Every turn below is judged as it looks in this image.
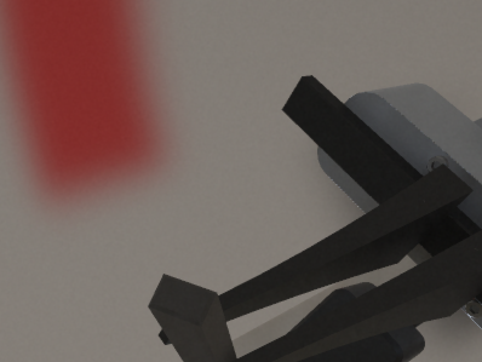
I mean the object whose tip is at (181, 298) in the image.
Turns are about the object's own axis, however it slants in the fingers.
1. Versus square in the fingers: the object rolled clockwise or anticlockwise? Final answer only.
anticlockwise
